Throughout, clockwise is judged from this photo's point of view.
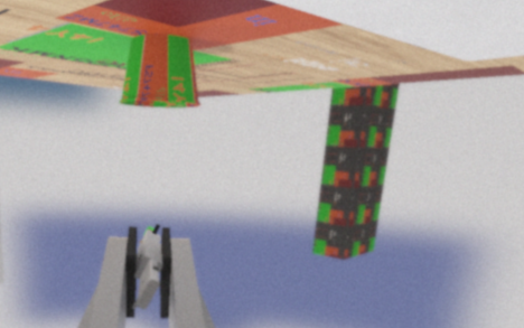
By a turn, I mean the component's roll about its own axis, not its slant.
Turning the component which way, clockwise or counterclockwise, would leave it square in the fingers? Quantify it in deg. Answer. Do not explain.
counterclockwise, 26°
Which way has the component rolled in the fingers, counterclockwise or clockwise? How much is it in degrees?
clockwise, 26°
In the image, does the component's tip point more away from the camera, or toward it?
away
